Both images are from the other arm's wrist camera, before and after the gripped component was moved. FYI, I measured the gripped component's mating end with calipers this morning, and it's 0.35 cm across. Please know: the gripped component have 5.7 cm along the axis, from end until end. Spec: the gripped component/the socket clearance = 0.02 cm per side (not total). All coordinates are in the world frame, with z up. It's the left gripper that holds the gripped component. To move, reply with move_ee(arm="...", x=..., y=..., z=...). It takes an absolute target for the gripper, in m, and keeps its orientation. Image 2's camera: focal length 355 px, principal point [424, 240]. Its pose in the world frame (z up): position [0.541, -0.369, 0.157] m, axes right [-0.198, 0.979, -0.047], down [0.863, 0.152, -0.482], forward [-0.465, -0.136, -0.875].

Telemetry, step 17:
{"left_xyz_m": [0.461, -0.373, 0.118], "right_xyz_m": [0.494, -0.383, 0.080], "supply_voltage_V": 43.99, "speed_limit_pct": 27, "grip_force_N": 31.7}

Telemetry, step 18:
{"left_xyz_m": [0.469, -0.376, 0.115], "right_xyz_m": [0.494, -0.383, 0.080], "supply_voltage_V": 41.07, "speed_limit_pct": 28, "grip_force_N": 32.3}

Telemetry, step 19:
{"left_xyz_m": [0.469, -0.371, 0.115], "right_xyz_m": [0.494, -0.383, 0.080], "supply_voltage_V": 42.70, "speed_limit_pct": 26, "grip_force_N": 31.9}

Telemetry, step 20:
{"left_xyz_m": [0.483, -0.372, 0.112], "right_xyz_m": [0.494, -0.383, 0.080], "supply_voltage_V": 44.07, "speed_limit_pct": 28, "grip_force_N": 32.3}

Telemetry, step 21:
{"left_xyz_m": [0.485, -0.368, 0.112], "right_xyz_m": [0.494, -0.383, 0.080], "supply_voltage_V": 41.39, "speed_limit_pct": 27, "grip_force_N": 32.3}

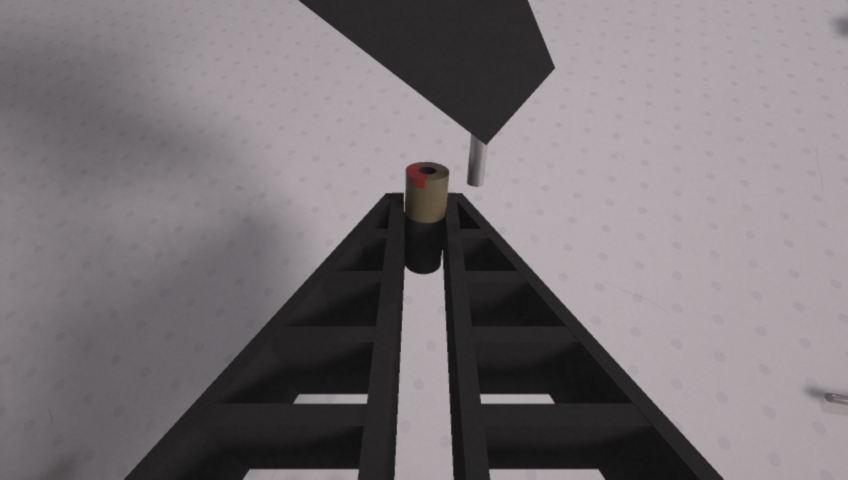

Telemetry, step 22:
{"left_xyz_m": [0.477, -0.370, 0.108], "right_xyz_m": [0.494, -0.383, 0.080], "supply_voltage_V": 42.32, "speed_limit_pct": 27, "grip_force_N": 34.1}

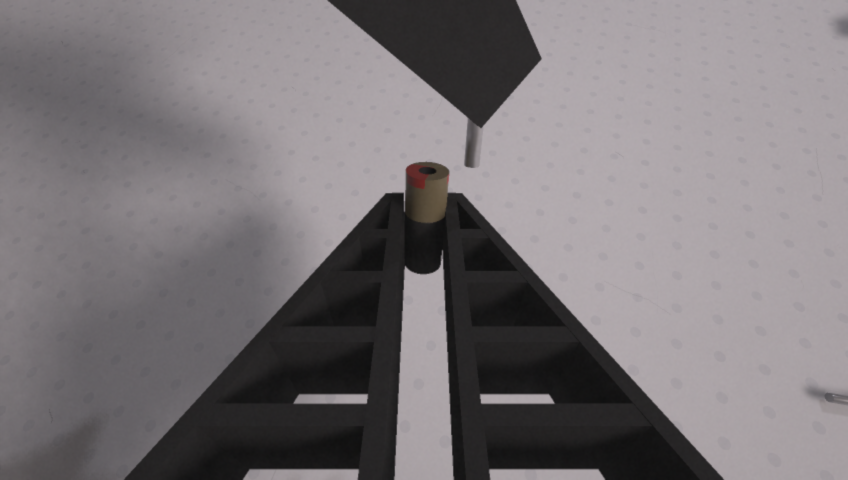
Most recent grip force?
34.1 N
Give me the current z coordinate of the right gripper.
0.080 m
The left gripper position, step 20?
[0.483, -0.372, 0.112]
